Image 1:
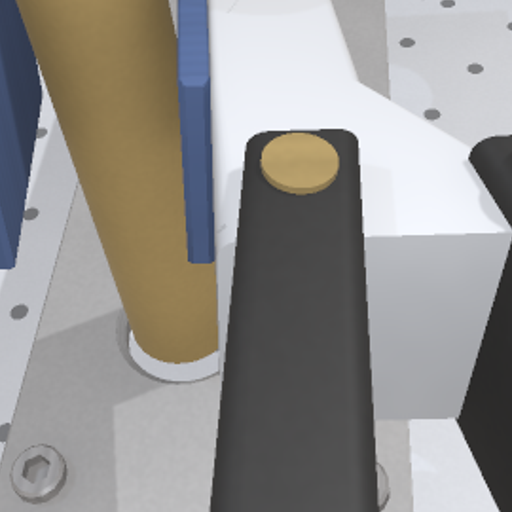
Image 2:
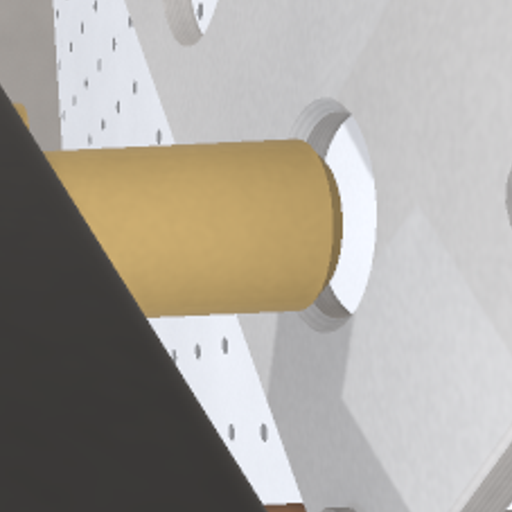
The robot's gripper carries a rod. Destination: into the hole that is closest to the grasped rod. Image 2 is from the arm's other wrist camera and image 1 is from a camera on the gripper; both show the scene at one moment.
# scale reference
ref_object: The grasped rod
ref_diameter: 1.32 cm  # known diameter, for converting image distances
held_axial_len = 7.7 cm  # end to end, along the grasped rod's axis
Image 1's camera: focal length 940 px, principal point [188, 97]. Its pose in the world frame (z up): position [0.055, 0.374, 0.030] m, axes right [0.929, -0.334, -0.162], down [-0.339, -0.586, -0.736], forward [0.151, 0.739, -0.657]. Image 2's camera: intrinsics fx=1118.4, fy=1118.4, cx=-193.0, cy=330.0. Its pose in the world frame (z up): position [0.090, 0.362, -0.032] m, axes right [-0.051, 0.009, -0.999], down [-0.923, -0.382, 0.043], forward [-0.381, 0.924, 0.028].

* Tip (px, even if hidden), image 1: [185, 322]
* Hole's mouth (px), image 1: [185, 320]
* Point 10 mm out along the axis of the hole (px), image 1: [172, 272]
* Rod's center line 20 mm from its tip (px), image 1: [155, 219]
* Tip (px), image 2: [311, 224]
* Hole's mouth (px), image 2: [320, 216]
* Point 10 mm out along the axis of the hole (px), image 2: [190, 222]
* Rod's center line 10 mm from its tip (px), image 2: [180, 230]
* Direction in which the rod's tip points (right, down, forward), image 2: [1.00, -0.05, -0.02]
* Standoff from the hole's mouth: 1 mm
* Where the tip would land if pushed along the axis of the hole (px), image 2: [325, 224]
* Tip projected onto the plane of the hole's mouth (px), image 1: [186, 327]

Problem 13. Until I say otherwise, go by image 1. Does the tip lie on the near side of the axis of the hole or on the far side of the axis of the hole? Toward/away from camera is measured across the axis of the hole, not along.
Near side

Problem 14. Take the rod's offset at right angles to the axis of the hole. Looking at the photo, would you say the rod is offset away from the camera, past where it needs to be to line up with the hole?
No
